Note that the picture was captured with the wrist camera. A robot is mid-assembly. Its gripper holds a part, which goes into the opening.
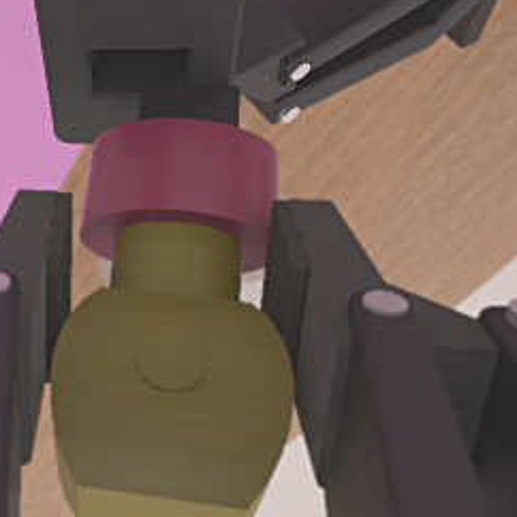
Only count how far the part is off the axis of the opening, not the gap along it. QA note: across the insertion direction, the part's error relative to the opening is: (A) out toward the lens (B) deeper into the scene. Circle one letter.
B
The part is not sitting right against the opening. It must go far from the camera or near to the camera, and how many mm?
Near to the camera, by 5 mm.
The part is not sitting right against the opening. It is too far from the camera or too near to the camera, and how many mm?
Too far from the camera, by 5 mm.
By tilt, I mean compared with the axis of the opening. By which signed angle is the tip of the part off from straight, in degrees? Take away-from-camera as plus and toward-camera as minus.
+6°
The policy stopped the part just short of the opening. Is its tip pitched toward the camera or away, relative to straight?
Its tip is pitched away from the camera.
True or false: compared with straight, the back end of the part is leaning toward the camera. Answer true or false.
true
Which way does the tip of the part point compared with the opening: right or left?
Right
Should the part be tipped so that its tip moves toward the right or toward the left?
Its tip should move toward the left.
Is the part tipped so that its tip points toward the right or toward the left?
Its tip points toward the right.
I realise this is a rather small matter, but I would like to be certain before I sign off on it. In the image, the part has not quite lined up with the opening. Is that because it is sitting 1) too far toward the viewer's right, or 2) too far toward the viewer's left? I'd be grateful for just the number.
1
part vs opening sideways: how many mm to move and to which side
8 mm, left
